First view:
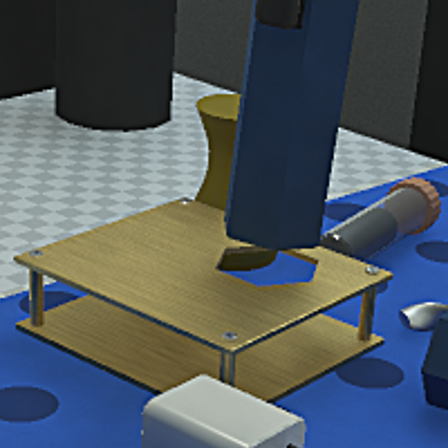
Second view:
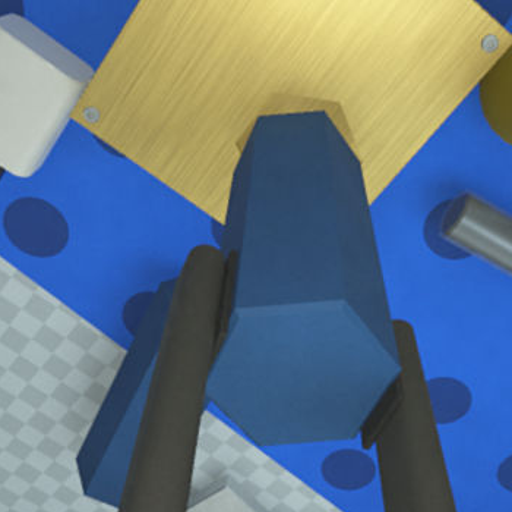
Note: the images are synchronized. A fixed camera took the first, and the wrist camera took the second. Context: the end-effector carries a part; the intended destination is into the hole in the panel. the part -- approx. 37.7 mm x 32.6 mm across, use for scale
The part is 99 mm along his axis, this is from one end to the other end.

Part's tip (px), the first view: (270, 235)
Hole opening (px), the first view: (267, 264)
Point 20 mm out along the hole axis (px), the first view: (271, 211)
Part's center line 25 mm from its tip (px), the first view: (280, 166)
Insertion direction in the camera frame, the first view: [-0.07, 0.85, 0.52]
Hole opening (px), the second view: (299, 152)
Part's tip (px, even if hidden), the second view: (296, 165)
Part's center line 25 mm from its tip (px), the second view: (297, 202)
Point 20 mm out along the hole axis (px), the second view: (295, 174)
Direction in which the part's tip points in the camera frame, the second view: [-0.03, -0.55, 0.84]
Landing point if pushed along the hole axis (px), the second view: (299, 153)
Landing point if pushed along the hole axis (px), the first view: (268, 264)

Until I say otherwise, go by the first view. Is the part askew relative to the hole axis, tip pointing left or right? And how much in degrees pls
3.7 degrees left

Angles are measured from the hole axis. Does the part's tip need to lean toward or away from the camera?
It needs to lean away from the camera.

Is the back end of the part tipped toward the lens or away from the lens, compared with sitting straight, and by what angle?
Away from the lens, 4.1°

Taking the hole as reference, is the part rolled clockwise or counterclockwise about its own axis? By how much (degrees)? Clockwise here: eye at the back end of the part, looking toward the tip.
12.4 degrees counterclockwise

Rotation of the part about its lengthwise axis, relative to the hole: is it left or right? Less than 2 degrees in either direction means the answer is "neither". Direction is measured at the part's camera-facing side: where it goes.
Right
